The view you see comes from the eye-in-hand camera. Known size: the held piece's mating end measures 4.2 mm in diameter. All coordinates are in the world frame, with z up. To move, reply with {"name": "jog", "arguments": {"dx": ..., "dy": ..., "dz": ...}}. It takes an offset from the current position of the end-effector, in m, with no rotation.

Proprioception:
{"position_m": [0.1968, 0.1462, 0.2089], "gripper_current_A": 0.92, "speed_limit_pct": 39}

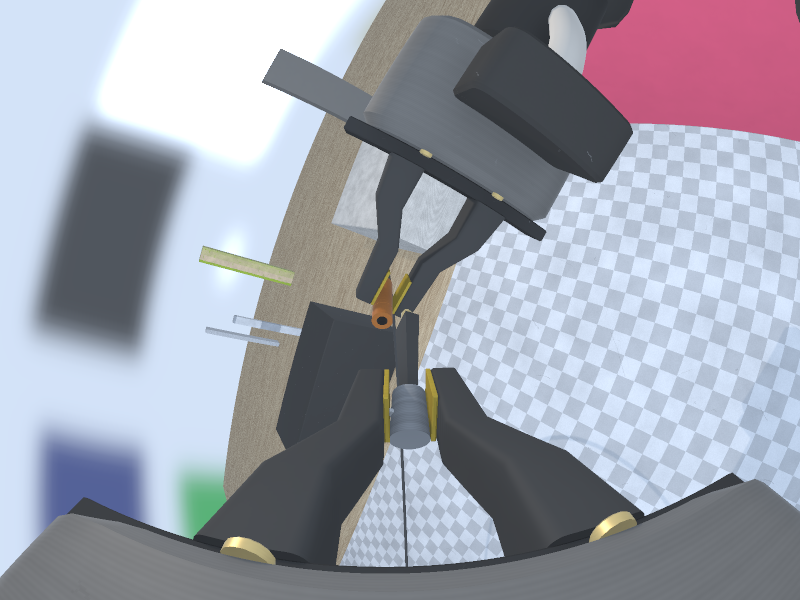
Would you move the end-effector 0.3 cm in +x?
{"name": "jog", "arguments": {"dx": 0.0030, "dy": 0.0000, "dz": 0.0000}}
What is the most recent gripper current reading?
0.92 A
